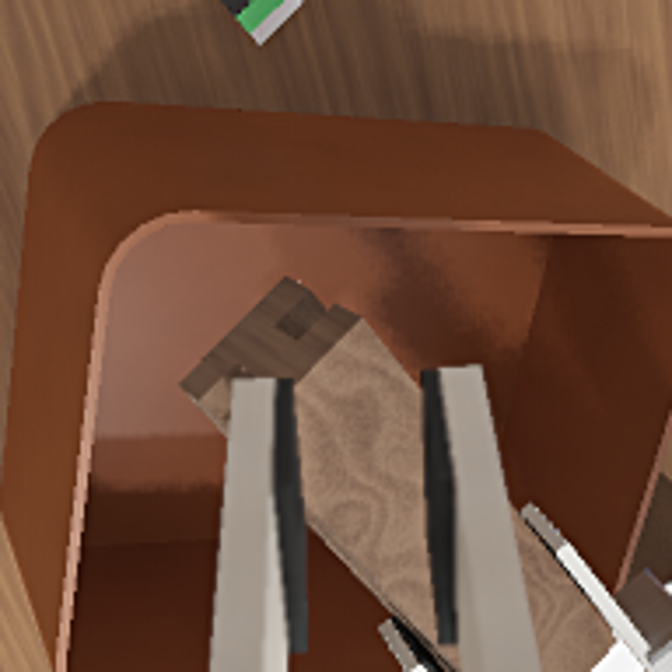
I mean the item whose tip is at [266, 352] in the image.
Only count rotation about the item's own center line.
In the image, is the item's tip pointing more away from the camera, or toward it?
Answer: toward
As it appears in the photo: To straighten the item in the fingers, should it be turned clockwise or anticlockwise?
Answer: clockwise
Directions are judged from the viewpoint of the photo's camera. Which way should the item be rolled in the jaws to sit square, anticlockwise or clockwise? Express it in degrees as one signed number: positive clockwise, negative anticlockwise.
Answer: +11
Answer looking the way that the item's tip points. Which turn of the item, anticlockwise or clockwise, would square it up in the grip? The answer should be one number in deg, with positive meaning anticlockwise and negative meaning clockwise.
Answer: +11
